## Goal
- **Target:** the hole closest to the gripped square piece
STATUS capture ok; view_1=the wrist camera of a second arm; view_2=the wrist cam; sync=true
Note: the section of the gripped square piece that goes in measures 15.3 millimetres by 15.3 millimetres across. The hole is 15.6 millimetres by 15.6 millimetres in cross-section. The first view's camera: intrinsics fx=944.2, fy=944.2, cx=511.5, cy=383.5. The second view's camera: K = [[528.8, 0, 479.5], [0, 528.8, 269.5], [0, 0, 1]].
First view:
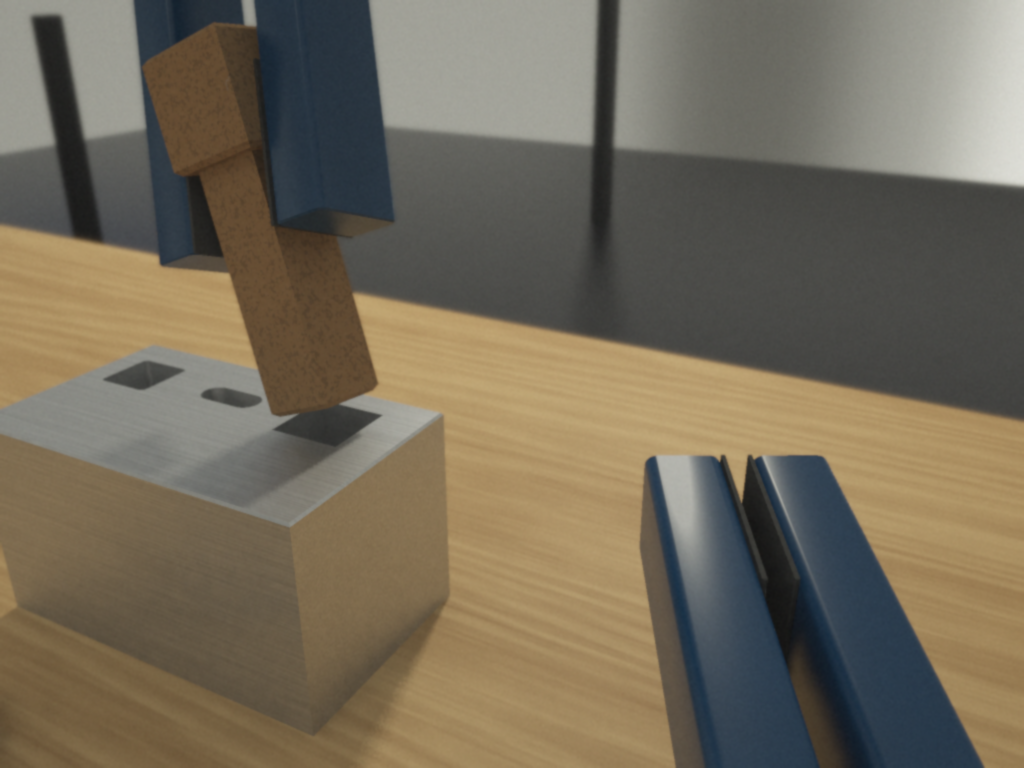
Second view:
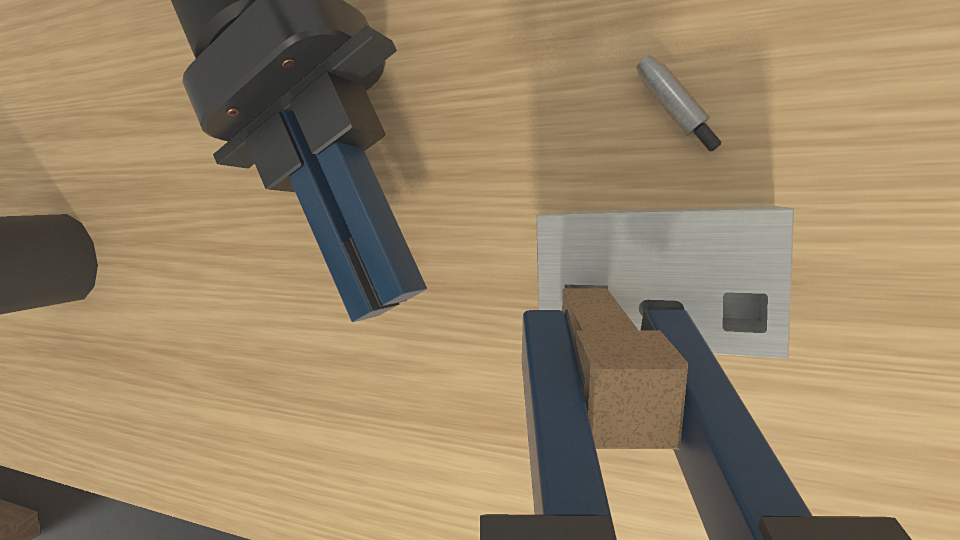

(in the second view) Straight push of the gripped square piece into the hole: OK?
No. Tilt the gripped square piece's back end 20.9 deg to the left and 6.3 deg toward the top of the picture, pivoting on its leading end. Twist it 3.0 deg anticlockwise, as seen from its back end. Then push it straight in.
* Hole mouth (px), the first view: (328, 422)
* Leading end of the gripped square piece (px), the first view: (327, 403)
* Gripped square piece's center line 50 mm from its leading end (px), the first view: (253, 153)
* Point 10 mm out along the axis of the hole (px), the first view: (324, 376)
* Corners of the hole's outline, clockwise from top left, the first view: (271, 429), (321, 400), (383, 415), (335, 446)
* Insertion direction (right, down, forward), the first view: [0.00, 0.91, 0.41]
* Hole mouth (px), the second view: (586, 306)
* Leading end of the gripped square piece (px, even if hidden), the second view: (583, 308)
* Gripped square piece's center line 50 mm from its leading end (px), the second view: (615, 369)
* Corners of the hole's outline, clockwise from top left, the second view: (564, 284), (608, 285), (608, 328), (565, 326)
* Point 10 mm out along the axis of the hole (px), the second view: (580, 312)
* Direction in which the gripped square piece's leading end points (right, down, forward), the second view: [0.02, -0.25, 0.97]
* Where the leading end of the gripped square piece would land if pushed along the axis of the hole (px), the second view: (585, 306)
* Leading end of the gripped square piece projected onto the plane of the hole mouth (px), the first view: (328, 422)

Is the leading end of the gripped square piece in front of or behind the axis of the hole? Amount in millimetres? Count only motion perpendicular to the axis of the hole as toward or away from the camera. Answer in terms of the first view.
In front, 0.1 mm
